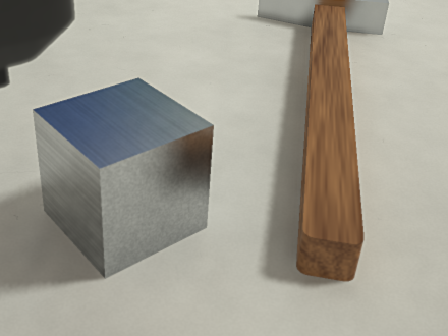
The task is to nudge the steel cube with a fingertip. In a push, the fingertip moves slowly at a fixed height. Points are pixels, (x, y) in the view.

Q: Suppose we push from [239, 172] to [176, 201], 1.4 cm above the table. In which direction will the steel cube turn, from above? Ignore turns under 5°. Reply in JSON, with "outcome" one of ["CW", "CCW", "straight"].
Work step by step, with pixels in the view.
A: In the view, it goes mostly left.
The center of mass is at [123, 170]. Projected to the push's height, it's at [123, 189].
The push's line passes below the center of mass.
Pushing left, below the center of mass, turns it clockwise.
Answer: {"outcome": "CW"}
